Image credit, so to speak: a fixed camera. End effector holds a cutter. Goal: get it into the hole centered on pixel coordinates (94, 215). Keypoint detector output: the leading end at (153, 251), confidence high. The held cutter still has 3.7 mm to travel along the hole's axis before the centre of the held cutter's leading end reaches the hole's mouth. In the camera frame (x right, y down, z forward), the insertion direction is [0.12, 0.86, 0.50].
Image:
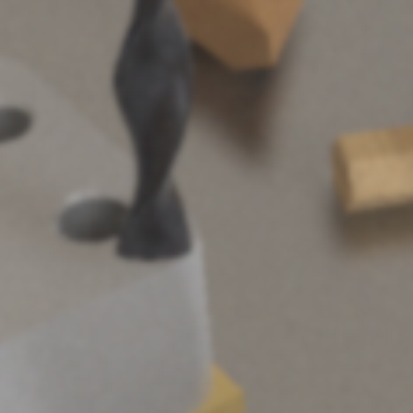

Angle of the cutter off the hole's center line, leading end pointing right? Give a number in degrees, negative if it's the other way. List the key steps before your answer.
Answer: Leading end at (153, 251)
30 mm back along its center line: (152, 67)
If it were straight, that would be at (133, 77)
The difference has a component of 20.1 px right
At about 7.34 px/mm, that's 20.1 / 7.34 = 2.7 mm
Its tail end leans asin(2.7 / 30) = 5° that way, so its leading end points left
So: -5
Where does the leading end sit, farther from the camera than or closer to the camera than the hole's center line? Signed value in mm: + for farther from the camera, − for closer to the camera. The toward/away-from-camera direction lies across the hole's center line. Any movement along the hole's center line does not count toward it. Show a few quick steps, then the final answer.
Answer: Leading end at (153, 251), hole at (94, 215)
Gap along the axis ≈ 3.7 mm
Pushed straight in, it lands at (155, 272)
Its miss has a component of 63.4 px closer to the camera
Scale that way ≈ 4.15 px/mm
Offset = 63.4 / 4.15 = 15.3 mm
So: -15.3
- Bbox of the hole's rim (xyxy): [56, 192, 133, 239]
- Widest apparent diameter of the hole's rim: 77 px
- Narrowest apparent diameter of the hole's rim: 46 px
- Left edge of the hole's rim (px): (56, 220)
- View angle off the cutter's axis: 56 deg
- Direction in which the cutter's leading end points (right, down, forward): [0.03, 0.90, 0.43]
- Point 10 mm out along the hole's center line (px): (87, 162)
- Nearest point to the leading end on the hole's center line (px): (92, 195)
